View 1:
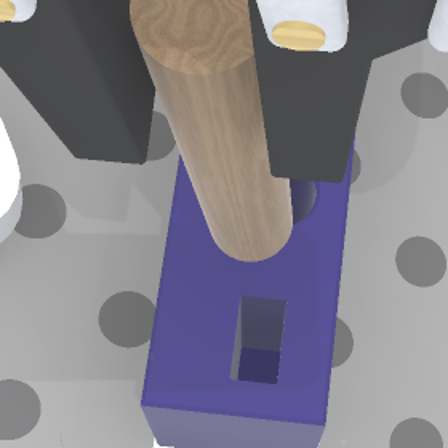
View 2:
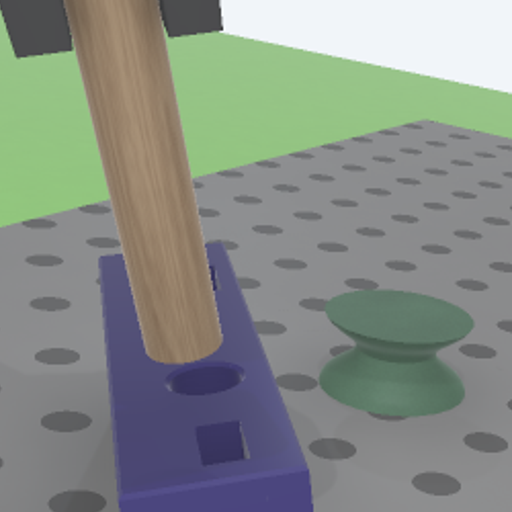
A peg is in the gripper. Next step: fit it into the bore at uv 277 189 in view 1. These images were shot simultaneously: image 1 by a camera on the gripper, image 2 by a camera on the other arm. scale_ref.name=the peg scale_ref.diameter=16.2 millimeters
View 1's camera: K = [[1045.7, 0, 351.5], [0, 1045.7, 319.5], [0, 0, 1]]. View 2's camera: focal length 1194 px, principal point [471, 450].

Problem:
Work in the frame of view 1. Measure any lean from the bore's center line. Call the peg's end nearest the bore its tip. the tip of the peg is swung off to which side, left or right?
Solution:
right
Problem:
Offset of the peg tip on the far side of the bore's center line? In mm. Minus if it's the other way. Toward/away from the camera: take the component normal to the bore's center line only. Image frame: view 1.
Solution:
-14
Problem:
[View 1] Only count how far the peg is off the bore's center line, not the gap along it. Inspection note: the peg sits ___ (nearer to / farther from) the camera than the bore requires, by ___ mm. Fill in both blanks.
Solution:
Nearer to, 14 mm
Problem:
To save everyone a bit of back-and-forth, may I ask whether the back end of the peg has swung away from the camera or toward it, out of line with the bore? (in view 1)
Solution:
Toward
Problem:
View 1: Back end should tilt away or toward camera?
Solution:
away
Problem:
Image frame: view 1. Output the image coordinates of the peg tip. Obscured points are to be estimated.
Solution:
[251, 221]
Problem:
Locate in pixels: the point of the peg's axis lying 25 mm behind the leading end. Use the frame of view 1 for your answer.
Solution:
[241, 180]
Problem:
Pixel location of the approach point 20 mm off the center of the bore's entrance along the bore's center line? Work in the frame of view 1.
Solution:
[280, 147]
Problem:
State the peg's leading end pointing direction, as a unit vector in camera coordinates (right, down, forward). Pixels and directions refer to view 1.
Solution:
[-0.03, 0.18, 0.98]
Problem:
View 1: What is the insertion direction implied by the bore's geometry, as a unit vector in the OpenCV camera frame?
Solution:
[-0.10, 0.29, 0.95]
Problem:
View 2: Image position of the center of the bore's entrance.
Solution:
[205, 377]
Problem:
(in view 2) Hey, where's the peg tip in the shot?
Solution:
[184, 343]
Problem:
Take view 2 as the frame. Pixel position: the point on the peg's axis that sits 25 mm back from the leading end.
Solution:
[161, 236]
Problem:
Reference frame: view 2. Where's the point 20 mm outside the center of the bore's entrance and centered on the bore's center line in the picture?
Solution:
[193, 296]
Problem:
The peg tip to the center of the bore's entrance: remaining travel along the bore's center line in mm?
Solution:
15 mm
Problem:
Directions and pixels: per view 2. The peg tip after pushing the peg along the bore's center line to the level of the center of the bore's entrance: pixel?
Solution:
[193, 405]
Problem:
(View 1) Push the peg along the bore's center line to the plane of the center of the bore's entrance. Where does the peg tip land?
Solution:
[250, 248]
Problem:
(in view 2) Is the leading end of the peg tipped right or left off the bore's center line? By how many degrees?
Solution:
3° right
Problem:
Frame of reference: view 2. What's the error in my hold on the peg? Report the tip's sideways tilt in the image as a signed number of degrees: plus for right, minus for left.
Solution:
3°
